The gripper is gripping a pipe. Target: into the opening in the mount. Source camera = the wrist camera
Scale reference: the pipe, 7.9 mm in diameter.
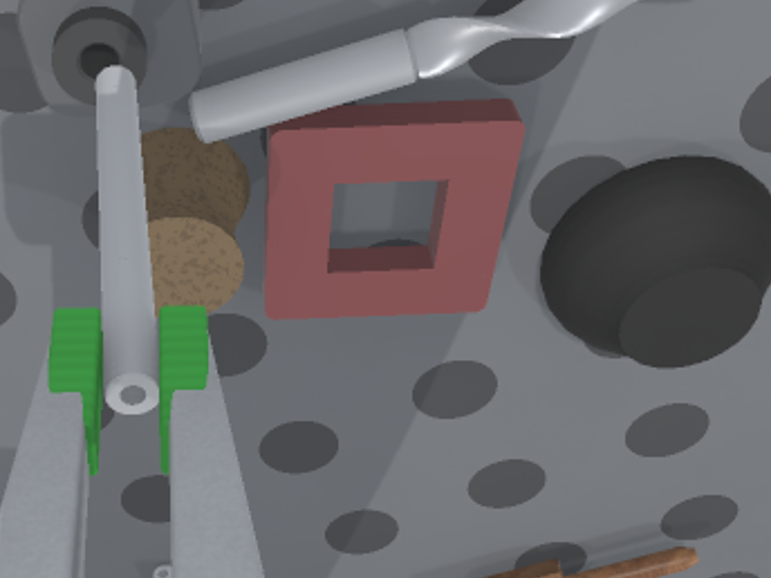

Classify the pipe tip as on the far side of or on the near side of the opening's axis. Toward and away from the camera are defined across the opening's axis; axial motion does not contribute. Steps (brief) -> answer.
Tip at (115, 84), opening at (99, 63)
Gap along the axis ≈ 10.3 mm
Pushed straight in, it lands at (116, 58)
Its miss has a component of 6.6 px to the near side
Scale that way ≈ 4.45 px/mm
Offset = 6.6 / 4.45 = 1.5 mm
=> near side
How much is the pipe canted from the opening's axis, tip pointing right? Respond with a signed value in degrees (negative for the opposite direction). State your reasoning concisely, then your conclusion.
Tip at (115, 84)
50 mm back along its center line: (123, 228)
If it were straight, that would be at (109, 241)
The difference has a component of 13.5 px right
At about 6.04 px/mm, that's 13.5 / 6.04 = 2.2 mm
Its rear end leans asin(2.2 / 50) = 3° that way, so its tip points left
=> -3
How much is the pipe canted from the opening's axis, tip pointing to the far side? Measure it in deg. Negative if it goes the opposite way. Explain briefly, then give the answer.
If it were straight, the pipe would be seen about 30° from end-on
It's seen about 27° from end-on
Its rear end leans 30 - 27 = 3° to the near side, so its tip points to the far side
=> 3
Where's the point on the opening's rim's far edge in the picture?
(98, 81)
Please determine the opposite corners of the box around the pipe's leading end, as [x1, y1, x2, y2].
[95, 65, 135, 102]
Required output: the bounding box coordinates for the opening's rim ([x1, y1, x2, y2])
[79, 45, 118, 81]
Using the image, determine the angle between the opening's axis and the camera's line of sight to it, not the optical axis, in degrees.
29
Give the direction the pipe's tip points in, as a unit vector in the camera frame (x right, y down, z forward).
[-0.06, -0.68, 0.73]
